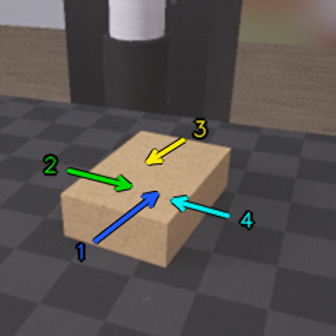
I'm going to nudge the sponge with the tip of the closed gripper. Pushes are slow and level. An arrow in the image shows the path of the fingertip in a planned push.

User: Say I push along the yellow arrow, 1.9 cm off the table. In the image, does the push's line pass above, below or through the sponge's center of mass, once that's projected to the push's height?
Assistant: Above it

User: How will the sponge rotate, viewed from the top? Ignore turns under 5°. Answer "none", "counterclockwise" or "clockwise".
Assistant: counterclockwise
